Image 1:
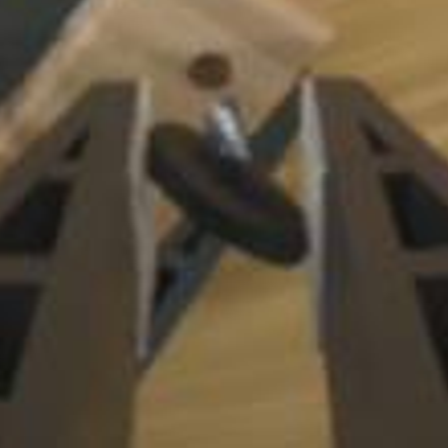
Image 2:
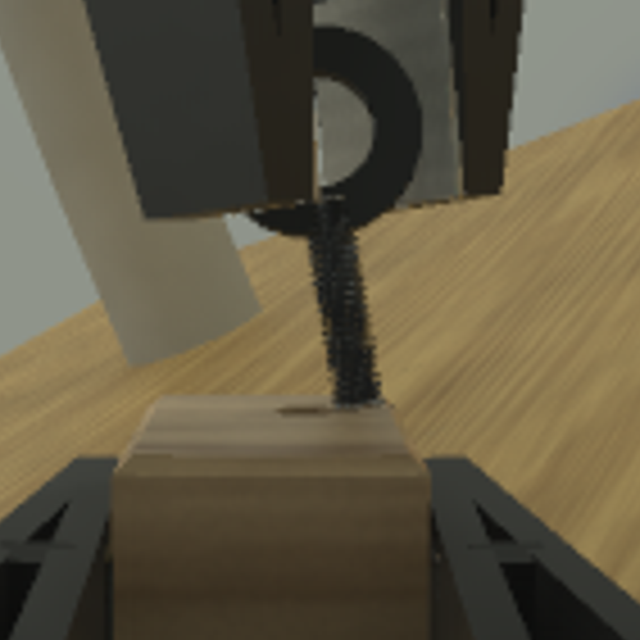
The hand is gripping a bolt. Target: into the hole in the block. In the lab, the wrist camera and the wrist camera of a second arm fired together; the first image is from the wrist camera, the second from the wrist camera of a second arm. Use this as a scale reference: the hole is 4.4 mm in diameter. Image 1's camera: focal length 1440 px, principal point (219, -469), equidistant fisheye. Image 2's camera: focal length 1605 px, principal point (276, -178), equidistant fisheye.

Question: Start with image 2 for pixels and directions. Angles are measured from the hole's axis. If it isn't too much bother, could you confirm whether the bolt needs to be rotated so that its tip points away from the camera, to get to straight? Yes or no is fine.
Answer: Yes

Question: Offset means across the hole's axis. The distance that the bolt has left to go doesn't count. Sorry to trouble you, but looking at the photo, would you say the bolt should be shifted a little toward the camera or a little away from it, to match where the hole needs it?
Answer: away

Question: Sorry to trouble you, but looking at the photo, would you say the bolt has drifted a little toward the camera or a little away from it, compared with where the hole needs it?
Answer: toward

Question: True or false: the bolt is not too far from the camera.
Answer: True

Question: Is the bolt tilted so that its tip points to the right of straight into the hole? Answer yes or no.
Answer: yes

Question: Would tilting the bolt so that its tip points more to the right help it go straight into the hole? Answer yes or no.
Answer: no

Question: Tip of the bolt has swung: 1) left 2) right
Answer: 2

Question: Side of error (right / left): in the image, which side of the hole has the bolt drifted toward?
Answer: Right

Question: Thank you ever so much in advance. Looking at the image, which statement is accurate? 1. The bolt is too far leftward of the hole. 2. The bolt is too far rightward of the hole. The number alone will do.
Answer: 2
